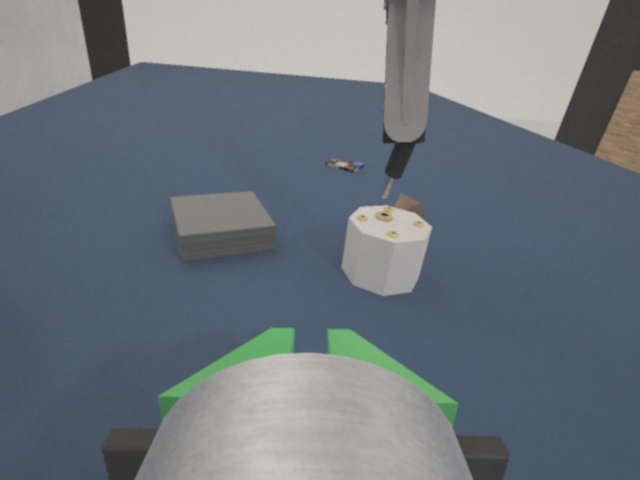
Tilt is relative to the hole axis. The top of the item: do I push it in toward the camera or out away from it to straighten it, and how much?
Out away from the camera, 17 degrees
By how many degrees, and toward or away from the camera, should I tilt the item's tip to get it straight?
17 degrees, toward the camera.
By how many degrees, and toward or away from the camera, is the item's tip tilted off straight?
17 degrees, away from the camera.
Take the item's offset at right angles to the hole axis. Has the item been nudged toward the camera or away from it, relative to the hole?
Away from it
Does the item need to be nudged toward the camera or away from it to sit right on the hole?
Toward it
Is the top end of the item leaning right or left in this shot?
Right.
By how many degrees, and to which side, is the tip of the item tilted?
9° to the left
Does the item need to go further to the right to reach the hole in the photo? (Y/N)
Y
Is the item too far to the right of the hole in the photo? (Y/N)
N
